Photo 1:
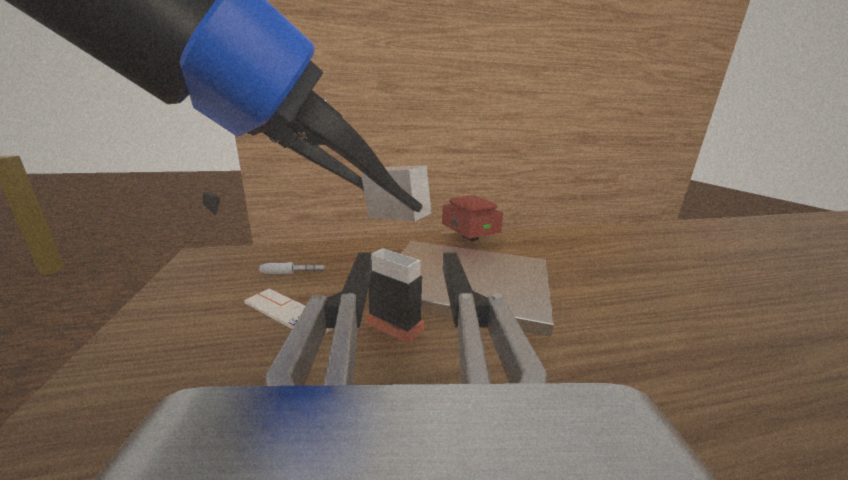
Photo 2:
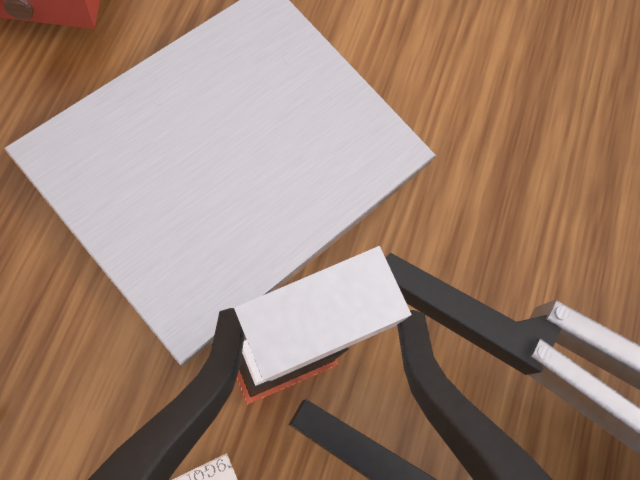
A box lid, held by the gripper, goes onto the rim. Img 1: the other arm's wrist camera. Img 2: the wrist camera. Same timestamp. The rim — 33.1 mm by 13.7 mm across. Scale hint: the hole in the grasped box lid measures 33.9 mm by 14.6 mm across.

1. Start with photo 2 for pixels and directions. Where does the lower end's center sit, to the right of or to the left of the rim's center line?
Right

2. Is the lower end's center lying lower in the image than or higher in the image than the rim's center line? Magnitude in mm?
Higher, 1 mm

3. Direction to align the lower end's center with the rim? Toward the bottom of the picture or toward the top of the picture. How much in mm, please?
Down, 1 mm

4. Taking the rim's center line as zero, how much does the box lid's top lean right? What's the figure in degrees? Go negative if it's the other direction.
-7

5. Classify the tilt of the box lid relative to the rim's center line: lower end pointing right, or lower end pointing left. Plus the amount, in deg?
Right, 7 degrees

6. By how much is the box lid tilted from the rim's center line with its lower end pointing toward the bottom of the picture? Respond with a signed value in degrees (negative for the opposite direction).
-5

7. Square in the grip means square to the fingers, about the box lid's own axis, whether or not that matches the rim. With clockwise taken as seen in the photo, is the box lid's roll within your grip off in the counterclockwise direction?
Yes

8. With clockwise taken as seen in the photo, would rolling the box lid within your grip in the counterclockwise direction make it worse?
Yes
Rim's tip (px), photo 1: x=394, y=257
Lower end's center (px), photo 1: x=399, y=215
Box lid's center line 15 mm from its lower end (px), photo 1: x=396, y=192
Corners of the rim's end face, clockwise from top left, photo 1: x=369, y=254, x=382, y=248, x=420, y=260, x=408, y=267
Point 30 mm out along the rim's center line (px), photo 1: x=394, y=214
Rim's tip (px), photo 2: x=296, y=342
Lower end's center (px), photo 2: x=321, y=323
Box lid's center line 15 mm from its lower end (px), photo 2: x=322, y=317
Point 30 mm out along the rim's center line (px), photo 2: x=307, y=326
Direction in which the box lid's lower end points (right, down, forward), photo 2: [-0.01, 0.22, 0.98]
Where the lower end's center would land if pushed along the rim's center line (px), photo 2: x=308, y=339
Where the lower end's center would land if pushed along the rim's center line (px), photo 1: x=399, y=259

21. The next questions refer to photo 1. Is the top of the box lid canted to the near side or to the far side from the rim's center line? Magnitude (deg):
Far side, 4 degrees

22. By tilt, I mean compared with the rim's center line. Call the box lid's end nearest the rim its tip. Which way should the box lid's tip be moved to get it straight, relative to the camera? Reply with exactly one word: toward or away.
away

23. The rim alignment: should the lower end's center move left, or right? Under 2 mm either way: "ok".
Left

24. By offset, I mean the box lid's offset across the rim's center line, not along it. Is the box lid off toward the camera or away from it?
toward
